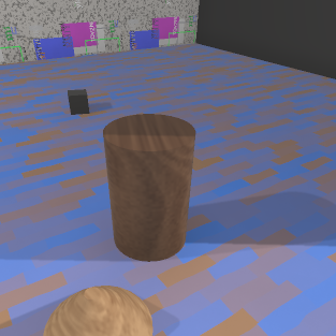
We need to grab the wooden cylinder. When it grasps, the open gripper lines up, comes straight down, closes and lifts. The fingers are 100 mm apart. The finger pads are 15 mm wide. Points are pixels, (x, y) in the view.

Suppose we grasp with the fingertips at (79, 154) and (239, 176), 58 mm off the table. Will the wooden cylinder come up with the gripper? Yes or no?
Yes
